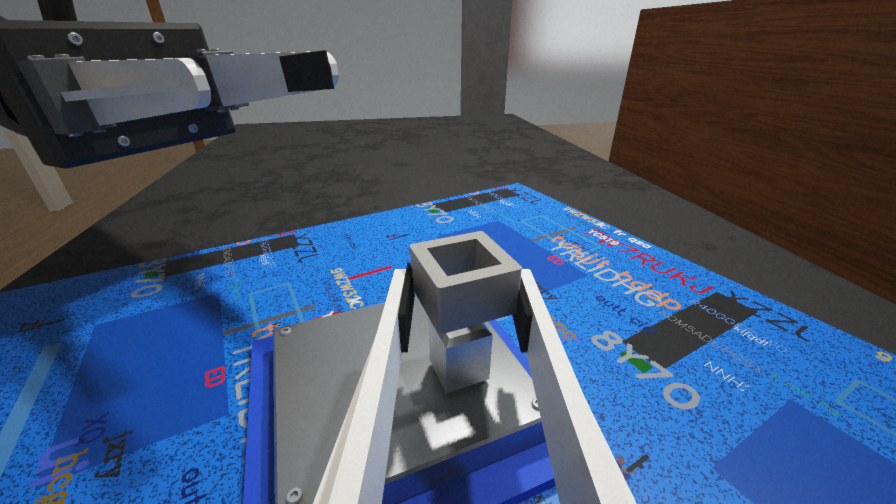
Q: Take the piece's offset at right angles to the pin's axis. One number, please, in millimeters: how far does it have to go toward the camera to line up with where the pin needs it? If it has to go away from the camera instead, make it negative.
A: -1.8 mm
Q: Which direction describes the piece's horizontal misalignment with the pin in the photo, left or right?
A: Right
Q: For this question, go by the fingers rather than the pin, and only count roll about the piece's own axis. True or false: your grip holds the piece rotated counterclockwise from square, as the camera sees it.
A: True
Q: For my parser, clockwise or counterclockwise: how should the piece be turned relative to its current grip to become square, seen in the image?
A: clockwise
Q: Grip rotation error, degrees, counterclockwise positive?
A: +22°
